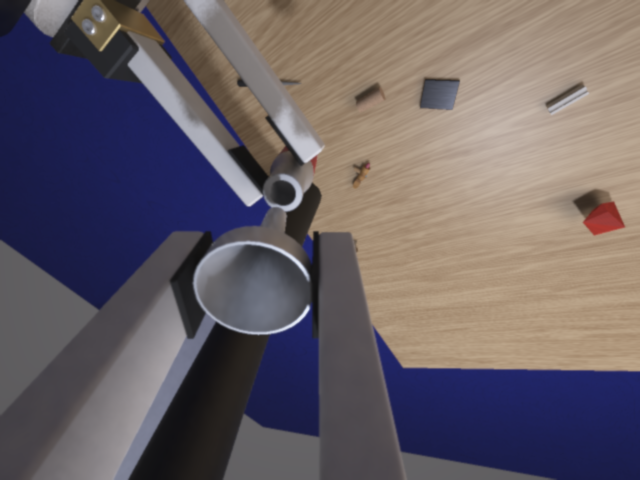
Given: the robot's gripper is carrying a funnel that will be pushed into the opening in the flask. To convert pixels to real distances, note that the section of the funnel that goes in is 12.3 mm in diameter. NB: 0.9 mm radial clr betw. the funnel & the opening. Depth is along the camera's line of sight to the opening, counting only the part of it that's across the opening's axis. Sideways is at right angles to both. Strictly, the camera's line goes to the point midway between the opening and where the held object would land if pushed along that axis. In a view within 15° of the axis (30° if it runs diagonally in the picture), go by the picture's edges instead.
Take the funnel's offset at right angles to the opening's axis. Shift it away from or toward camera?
Toward
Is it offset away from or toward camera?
Away
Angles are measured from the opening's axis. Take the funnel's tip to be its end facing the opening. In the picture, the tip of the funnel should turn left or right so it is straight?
right
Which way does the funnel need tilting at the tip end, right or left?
Right
